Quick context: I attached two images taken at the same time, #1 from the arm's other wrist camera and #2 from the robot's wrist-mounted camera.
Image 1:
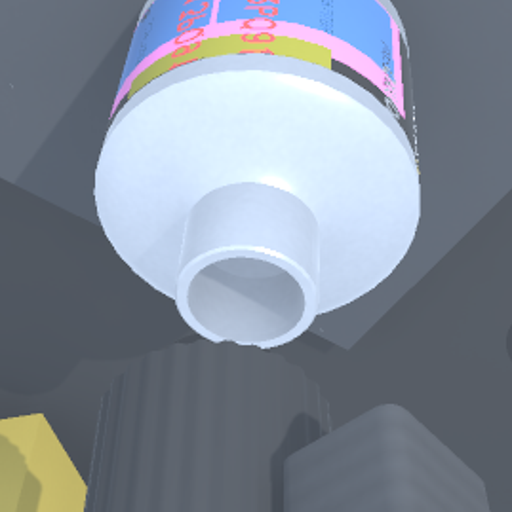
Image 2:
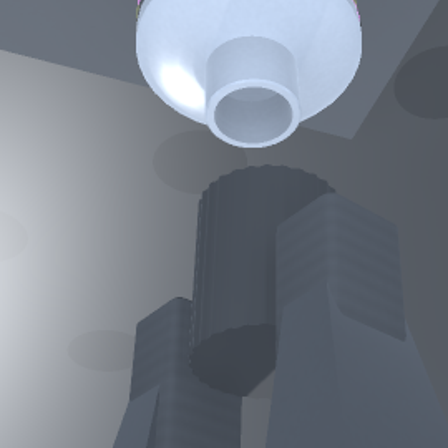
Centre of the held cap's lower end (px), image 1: (214,425)
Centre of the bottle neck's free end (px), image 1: (245,301)
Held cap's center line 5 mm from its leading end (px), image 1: (212,475)
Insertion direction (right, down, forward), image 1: [0.09, -0.55, 0.83]
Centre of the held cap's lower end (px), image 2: (270,209)
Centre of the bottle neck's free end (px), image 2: (253,116)
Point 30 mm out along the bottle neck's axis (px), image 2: (261,287)
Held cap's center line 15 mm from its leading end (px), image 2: (269,307)
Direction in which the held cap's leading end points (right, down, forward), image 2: [-0.04, -0.81, 0.59]
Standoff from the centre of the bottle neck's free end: 16.1 mm
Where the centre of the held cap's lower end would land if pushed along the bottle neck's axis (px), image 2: (265,123)
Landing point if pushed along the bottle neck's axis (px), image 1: (230,285)

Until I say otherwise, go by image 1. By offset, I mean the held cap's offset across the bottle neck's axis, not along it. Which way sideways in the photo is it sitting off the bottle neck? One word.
left

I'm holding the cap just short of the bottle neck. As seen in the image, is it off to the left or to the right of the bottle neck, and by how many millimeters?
To the left, 1.5 mm

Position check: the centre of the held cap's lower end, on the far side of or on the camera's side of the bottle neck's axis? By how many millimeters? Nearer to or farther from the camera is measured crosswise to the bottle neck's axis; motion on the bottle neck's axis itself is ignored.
1.8 mm to the camera's side

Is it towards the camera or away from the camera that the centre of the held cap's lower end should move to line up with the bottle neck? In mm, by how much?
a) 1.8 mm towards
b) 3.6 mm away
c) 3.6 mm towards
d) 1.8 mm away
d

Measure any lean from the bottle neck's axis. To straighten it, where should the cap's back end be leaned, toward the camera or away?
It should be leaned away from the camera.

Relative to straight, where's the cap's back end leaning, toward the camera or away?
It's leaning toward the camera.
